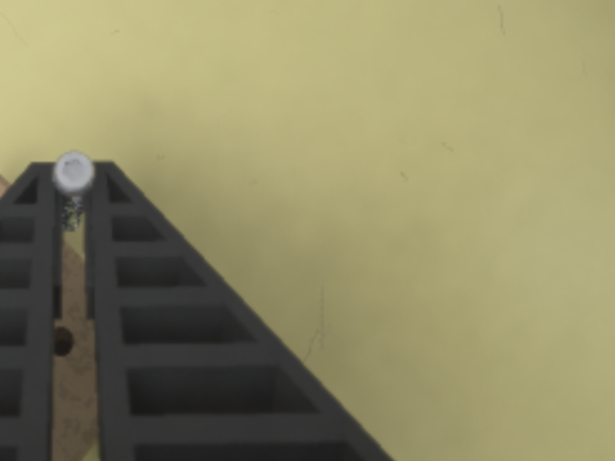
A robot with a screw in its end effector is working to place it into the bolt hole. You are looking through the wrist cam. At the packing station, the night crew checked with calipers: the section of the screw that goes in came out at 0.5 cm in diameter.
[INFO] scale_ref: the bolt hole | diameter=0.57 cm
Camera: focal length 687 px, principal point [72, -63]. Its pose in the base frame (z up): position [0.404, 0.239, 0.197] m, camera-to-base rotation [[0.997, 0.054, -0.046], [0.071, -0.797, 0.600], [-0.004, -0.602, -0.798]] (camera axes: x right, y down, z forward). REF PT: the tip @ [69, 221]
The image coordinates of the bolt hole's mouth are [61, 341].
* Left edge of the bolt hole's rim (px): [47, 341]
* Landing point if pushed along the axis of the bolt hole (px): [70, 230]
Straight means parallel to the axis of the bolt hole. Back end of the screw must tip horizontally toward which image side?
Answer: Left
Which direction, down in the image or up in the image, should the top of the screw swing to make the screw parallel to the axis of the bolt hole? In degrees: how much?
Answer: 0 deg
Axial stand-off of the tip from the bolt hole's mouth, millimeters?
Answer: Unclear when looking along the axis: roughly 5 to 24 mm. A side view would help.
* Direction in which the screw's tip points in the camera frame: [-0.03, 0.60, 0.80]
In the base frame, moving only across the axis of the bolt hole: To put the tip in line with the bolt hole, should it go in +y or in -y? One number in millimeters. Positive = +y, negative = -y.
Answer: -23.0
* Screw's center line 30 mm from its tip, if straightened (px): [68, 179]
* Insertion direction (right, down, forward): [0.00, 0.60, 0.80]
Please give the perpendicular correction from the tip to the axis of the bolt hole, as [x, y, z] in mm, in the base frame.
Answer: [-0.3, -23.0, 0.0]
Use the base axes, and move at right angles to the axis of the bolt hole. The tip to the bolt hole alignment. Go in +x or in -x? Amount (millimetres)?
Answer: -x, 0.3 mm
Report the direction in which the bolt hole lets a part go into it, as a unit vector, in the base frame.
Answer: [0.00, 0.00, -1.00]
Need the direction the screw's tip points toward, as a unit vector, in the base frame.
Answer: [-0.03, 0.00, -1.00]
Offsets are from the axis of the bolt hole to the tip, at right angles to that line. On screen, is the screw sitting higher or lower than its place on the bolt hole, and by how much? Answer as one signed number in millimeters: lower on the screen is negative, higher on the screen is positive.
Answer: +22.9 mm
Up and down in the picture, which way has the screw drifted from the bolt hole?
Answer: Up
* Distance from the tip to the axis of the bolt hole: 23.0 mm
